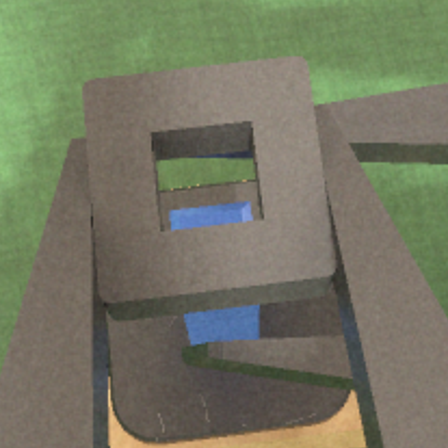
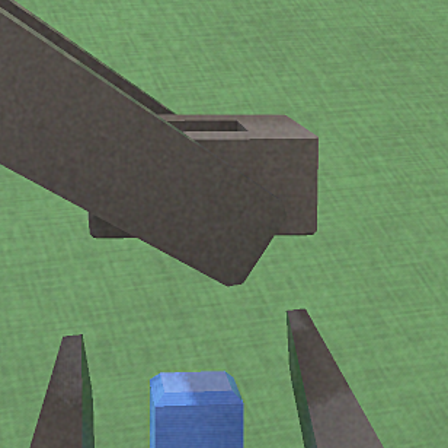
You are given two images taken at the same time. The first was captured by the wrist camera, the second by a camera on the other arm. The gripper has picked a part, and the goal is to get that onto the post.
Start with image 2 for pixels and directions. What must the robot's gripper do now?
It's lined up and straight, so push it straight on.

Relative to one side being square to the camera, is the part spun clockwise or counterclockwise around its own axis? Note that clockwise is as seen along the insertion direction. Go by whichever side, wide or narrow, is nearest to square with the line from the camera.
counterclockwise
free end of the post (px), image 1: (213, 242)
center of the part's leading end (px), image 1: (209, 201)
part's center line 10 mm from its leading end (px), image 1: (206, 176)
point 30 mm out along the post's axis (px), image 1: (206, 174)
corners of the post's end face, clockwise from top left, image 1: (179, 216), (241, 208), (248, 269), (185, 277)
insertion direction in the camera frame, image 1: [-0.01, 0.36, 0.93]
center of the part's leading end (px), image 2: (195, 216)
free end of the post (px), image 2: (195, 381)
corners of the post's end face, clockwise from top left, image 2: (160, 372), (224, 371), (232, 390), (164, 392)
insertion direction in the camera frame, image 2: [-0.01, 0.98, 0.21]
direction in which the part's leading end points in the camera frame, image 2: [-0.01, 0.98, 0.21]
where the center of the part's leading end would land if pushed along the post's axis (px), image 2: (194, 381)
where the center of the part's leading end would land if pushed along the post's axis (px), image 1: (214, 243)
